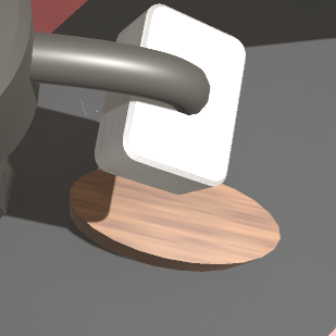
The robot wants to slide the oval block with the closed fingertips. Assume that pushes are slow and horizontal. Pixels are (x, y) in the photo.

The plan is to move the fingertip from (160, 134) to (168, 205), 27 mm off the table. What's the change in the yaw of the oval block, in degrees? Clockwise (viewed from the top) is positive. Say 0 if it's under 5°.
0

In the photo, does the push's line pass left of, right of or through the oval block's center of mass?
Through it

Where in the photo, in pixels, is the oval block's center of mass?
(168, 221)
